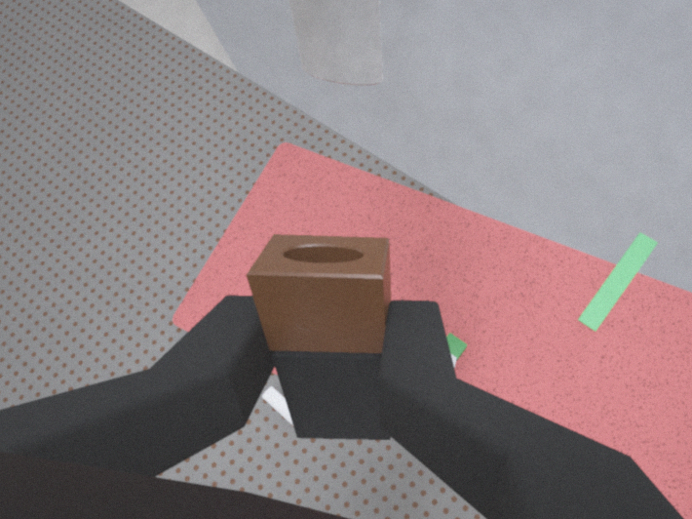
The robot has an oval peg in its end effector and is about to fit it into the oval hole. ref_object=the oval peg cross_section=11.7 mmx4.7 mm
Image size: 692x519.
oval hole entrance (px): [323, 253]
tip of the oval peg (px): [342, 75]
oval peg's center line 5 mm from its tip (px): [337, 32]
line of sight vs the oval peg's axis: 65 deg
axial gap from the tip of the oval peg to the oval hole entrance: 22 mm
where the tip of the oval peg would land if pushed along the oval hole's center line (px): [356, 227]
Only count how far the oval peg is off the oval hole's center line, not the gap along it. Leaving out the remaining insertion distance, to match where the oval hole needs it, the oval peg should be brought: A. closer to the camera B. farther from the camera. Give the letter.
A
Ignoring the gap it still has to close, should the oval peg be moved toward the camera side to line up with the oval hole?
Yes
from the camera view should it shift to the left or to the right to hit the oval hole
to the left
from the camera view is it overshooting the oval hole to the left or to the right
to the right
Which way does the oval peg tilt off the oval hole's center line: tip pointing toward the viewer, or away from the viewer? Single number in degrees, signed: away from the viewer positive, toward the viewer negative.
18
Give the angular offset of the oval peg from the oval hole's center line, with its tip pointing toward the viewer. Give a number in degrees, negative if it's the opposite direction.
-18
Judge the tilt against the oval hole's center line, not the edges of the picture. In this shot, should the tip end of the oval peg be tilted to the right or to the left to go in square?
It should be tilted to the left.
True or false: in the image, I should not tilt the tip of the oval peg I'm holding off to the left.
False
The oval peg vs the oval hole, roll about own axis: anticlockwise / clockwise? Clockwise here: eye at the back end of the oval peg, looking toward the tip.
clockwise
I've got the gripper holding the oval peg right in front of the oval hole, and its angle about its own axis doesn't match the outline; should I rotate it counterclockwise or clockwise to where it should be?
Rotate it 13° counterclockwise.
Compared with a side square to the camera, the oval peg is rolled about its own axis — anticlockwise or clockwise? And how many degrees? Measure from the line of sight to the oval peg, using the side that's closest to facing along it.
clockwise, 23 deg
